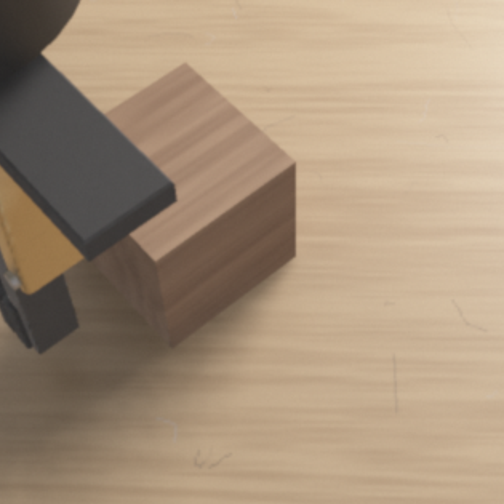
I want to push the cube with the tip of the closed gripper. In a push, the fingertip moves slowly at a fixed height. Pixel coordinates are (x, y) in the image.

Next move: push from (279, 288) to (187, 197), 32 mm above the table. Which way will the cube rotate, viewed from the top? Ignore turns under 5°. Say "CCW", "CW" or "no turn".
no turn
